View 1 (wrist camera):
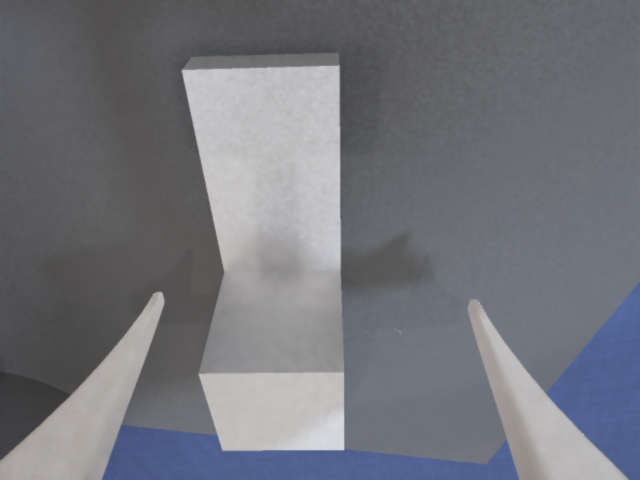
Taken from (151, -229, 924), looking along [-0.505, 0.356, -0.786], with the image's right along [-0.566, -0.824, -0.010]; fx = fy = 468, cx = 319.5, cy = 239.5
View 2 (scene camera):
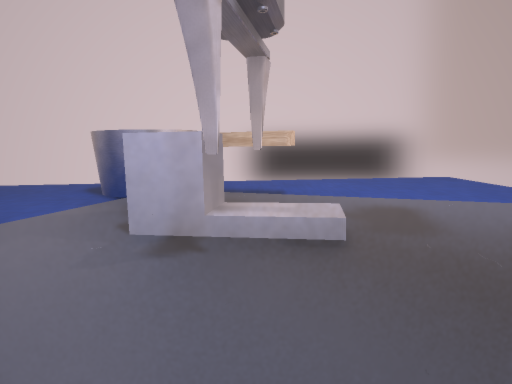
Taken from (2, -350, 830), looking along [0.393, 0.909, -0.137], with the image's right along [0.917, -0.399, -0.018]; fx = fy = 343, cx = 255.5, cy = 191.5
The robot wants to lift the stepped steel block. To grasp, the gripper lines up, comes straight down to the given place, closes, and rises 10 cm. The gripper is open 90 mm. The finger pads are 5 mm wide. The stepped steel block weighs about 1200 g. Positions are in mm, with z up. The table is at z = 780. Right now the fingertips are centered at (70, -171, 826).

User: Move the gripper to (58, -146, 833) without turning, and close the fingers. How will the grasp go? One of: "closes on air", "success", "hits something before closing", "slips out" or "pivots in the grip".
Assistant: success
